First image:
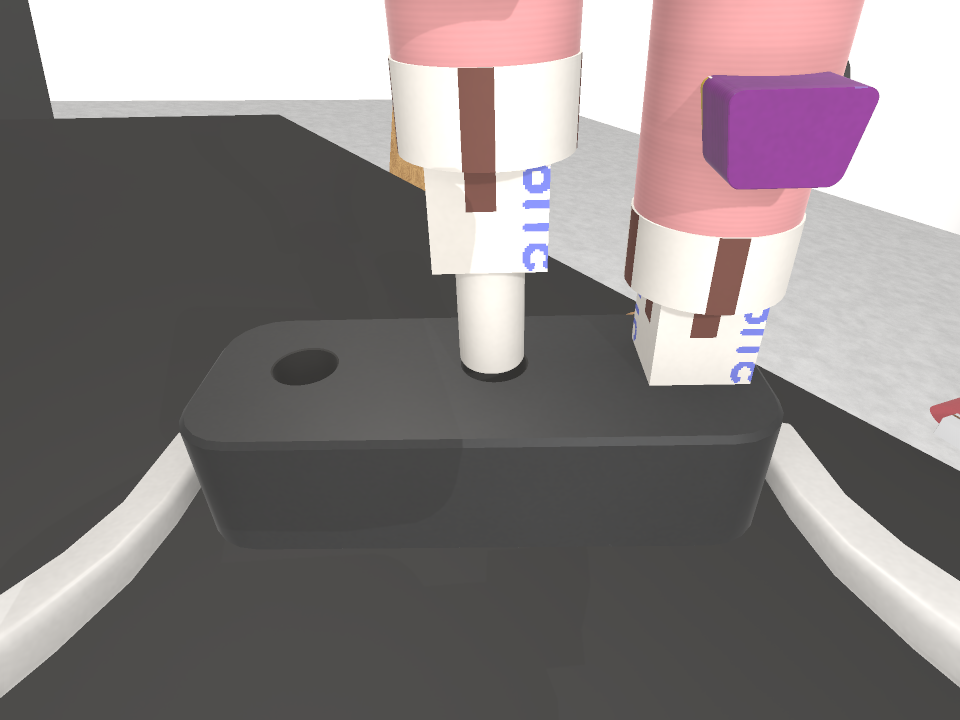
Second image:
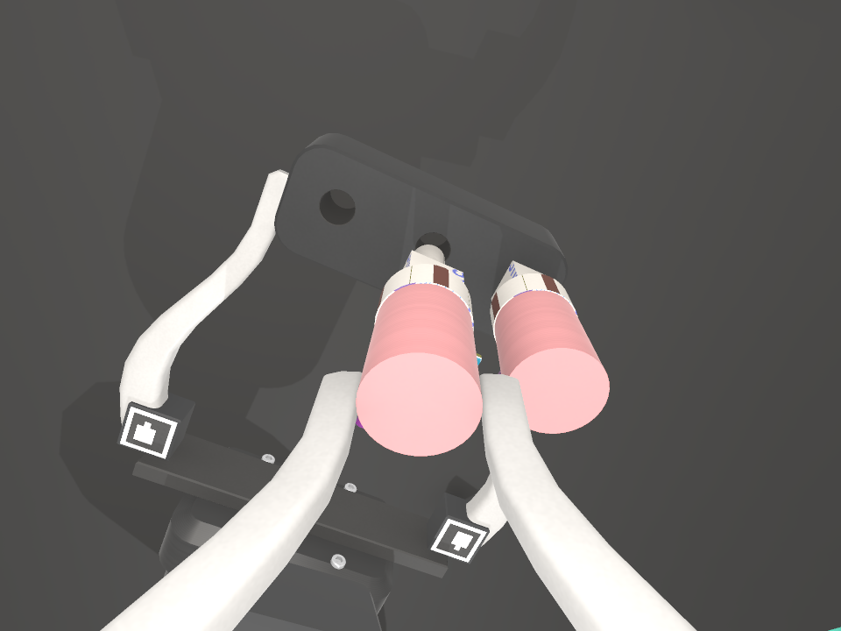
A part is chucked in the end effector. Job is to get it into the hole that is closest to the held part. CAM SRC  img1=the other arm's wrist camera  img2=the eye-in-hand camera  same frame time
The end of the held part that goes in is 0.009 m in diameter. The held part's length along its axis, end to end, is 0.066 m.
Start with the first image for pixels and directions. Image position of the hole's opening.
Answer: (494, 362)

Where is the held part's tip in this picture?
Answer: (492, 356)

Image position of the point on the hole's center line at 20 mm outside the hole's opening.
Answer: (491, 233)

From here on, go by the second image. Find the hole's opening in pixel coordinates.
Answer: (432, 249)

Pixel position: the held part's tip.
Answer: (428, 259)

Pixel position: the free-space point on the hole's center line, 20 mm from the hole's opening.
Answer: (431, 278)

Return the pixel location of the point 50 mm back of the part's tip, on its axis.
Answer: (422, 355)

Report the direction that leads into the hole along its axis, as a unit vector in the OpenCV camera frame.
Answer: [0.04, -0.45, 0.89]

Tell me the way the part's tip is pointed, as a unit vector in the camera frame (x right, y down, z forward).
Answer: [0.04, -0.45, 0.89]

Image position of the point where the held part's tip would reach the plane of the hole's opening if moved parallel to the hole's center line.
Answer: (428, 256)

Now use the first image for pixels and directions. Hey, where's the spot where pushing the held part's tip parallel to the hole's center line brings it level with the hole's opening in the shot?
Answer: (492, 371)

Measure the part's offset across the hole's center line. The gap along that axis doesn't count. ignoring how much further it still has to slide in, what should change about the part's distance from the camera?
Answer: make it farther

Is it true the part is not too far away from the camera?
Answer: Yes
